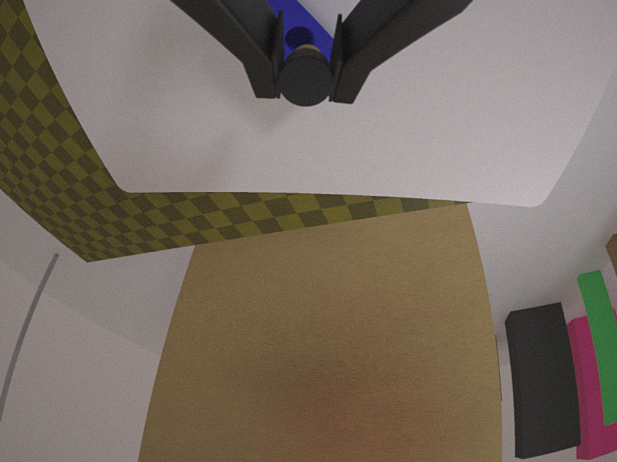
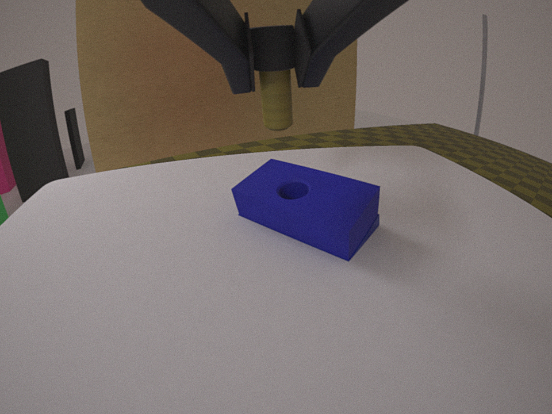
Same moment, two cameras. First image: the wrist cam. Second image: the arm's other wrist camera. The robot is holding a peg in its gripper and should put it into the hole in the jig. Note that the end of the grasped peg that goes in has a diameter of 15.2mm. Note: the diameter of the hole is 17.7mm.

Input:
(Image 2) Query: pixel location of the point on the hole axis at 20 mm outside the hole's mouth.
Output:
(288, 158)
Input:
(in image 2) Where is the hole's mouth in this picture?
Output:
(293, 188)
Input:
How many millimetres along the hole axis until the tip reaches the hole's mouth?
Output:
37.6 mm
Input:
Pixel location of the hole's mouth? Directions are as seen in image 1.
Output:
(299, 39)
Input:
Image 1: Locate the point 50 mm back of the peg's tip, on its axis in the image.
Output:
(305, 80)
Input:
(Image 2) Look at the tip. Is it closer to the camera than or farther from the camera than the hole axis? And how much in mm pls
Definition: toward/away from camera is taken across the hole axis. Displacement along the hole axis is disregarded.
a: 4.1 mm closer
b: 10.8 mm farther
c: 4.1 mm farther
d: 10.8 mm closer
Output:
c
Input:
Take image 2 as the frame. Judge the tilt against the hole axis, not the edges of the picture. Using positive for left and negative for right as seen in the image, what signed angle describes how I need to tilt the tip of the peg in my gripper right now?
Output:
-6°
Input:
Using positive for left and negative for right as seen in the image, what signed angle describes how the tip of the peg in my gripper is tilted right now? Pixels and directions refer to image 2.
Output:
6°
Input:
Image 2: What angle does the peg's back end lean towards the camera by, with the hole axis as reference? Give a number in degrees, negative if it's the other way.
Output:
1
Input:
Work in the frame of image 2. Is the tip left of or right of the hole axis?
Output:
left
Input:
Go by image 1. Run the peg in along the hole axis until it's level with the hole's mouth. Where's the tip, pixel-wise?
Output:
(301, 46)
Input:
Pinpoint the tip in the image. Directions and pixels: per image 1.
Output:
(307, 57)
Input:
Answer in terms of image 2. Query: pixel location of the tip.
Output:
(278, 126)
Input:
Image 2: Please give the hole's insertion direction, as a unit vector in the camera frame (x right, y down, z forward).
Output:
[0.18, 0.77, 0.62]
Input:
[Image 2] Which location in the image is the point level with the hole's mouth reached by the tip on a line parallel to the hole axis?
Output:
(288, 185)
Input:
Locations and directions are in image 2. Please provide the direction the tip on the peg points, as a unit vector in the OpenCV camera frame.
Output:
[0.07, 0.77, 0.63]
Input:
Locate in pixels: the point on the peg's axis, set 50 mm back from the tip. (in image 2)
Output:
(271, 30)
